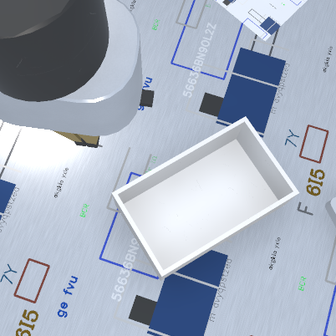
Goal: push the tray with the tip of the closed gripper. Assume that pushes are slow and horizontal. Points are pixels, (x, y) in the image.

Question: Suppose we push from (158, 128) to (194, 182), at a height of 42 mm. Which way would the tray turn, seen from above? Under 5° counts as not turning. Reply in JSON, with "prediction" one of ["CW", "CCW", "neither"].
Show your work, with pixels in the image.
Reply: In the image, it goes mostly down.
The center of mass is at (202, 200). Projected to the push's height, it's at (204, 194).
The push's line passes through the center of mass.
Pushing down, through the center of mass, slides it with almost no turn.
Answer: {"prediction": "neither"}
